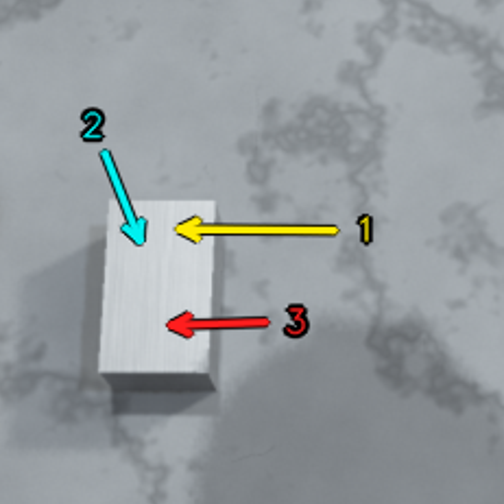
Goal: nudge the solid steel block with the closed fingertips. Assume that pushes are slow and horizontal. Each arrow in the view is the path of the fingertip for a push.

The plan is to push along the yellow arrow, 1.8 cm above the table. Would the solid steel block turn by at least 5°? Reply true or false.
true
